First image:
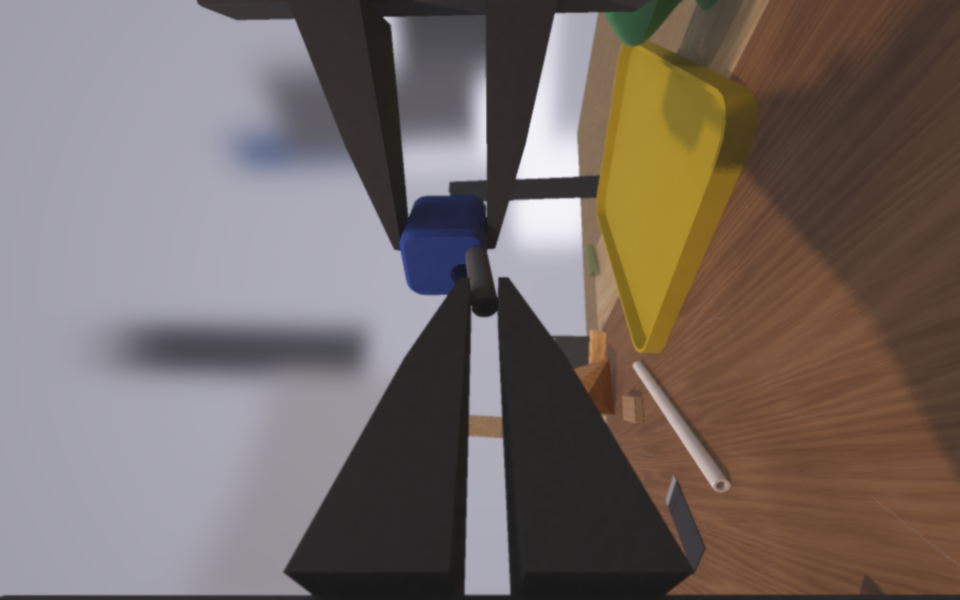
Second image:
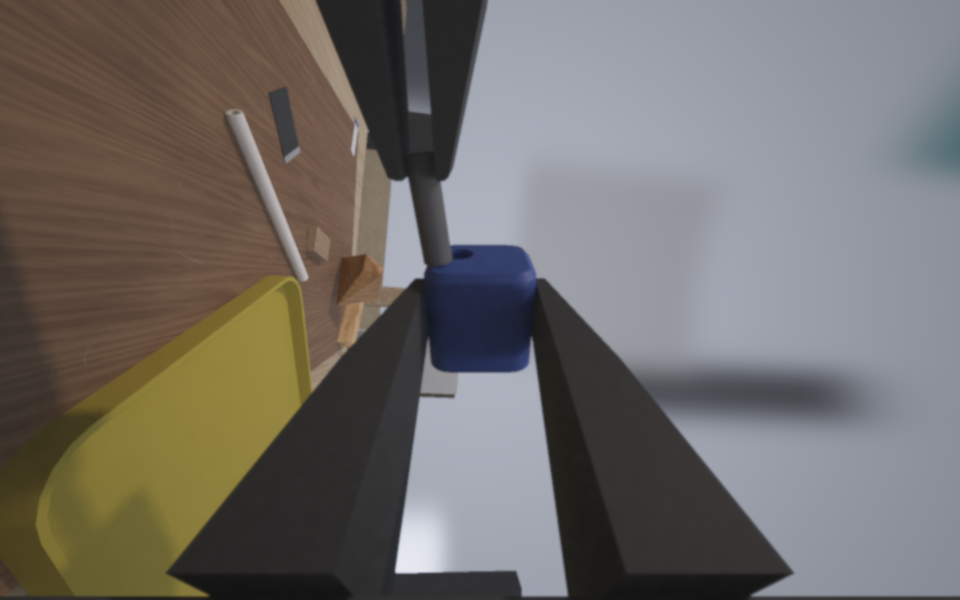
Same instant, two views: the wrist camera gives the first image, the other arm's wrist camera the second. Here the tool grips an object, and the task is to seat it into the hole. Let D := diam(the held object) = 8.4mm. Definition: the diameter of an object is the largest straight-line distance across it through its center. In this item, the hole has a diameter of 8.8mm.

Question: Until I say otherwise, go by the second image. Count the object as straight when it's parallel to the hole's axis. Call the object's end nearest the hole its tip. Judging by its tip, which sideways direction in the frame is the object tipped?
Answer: Right

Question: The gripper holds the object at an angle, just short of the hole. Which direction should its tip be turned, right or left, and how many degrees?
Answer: Left, 6 degrees

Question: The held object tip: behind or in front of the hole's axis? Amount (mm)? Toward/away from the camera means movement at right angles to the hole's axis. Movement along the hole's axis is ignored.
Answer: In front, 8.3 mm

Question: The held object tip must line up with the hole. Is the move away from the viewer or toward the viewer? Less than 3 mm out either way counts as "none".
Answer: Away
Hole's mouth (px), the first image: (463, 274)
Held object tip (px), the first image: (476, 256)
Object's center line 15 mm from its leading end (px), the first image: (480, 280)
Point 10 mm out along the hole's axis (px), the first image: (462, 290)
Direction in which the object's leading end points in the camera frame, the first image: [-0.10, -0.64, 0.76]
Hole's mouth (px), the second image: (457, 254)
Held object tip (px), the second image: (438, 260)
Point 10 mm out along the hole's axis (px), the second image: (456, 222)
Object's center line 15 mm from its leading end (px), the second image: (429, 208)
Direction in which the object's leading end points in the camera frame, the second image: [0.10, 0.89, 0.45]
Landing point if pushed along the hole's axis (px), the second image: (438, 263)
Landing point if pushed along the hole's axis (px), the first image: (476, 255)
